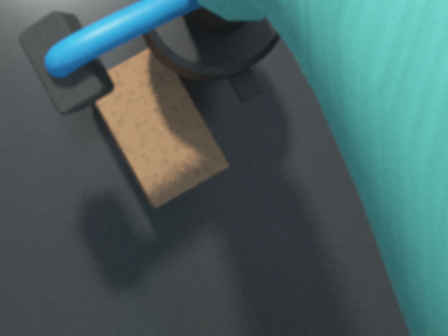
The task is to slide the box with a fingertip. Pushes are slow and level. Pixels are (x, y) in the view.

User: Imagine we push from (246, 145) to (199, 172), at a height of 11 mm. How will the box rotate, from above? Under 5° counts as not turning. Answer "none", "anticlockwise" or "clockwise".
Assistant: clockwise
